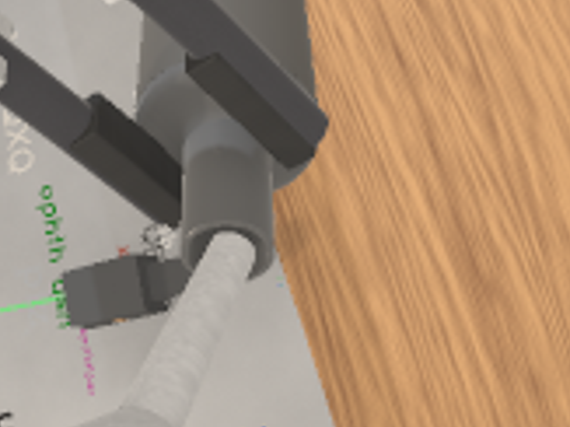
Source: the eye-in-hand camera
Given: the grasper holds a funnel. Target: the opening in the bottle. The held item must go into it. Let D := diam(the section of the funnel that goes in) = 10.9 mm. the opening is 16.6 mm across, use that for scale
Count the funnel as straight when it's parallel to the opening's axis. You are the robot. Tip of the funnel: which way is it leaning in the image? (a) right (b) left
a
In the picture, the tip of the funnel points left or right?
right
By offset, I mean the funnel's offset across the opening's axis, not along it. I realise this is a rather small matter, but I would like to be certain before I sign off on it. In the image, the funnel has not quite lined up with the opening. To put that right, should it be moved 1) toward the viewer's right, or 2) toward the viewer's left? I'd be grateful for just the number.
2
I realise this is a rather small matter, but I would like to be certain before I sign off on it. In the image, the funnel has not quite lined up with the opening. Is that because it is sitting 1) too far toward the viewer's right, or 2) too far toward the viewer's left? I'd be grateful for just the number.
1
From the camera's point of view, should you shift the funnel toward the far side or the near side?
The far side
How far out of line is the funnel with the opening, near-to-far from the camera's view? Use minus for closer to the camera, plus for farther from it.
-13.1 mm
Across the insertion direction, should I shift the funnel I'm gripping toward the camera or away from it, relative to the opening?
I should shift it away from the camera.
